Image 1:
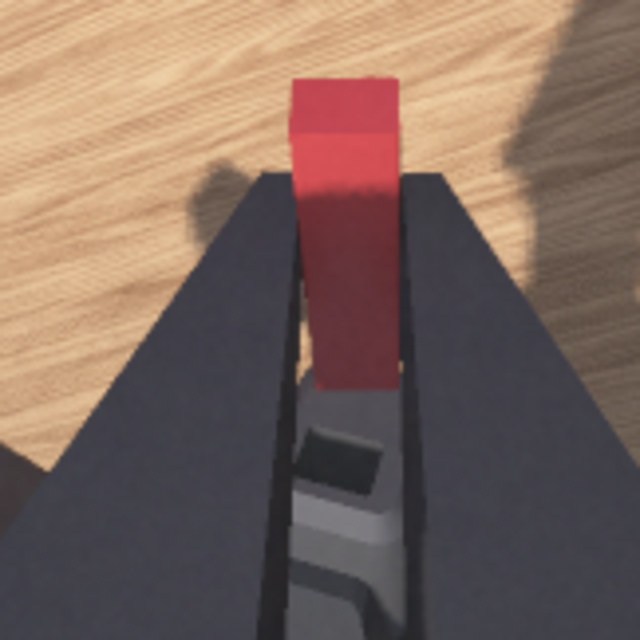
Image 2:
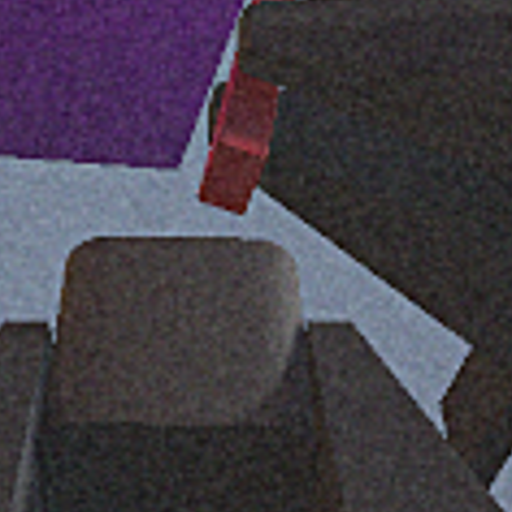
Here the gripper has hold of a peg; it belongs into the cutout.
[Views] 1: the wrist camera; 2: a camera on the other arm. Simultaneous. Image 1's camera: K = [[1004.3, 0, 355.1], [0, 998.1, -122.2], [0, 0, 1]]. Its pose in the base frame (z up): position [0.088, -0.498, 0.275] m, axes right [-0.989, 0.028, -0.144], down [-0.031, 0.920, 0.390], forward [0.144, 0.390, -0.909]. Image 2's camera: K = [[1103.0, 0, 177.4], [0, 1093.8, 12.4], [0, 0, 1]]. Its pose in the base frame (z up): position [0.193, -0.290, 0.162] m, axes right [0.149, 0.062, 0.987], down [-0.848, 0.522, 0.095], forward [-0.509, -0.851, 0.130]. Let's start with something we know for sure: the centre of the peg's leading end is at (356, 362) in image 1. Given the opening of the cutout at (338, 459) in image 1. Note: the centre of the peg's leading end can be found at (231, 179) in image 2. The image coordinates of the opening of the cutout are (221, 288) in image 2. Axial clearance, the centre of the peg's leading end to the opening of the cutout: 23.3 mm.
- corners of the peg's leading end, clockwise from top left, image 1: (316, 335), (397, 335), (399, 389), (314, 390)
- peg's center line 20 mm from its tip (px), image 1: (352, 268)
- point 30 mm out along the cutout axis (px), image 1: (326, 305)
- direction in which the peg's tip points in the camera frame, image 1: [0.02, 0.80, 0.60]
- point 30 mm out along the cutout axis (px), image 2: (218, 123)
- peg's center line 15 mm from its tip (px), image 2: (245, 117)
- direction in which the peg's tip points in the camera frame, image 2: [-0.17, 0.45, -0.88]
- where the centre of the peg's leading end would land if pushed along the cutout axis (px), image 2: (235, 315)
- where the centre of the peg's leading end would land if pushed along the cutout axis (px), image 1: (363, 479)

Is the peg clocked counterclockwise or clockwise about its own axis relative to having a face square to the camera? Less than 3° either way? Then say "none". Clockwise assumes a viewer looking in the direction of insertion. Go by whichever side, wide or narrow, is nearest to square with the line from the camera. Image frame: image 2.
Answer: counterclockwise

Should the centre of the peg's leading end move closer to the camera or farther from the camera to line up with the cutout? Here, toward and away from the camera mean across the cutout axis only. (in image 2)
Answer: closer

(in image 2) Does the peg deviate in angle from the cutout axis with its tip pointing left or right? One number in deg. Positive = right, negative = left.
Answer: -9

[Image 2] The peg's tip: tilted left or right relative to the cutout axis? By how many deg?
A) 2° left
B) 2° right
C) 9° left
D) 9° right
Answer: C

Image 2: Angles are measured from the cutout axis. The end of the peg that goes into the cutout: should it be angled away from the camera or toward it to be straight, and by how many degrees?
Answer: Away from the camera, 4°

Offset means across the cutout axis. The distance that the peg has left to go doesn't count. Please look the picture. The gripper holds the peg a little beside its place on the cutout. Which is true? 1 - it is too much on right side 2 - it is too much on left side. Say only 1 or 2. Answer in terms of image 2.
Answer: 1

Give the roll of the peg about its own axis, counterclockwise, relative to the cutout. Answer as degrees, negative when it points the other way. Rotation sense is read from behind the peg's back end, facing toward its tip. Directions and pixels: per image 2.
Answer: 16
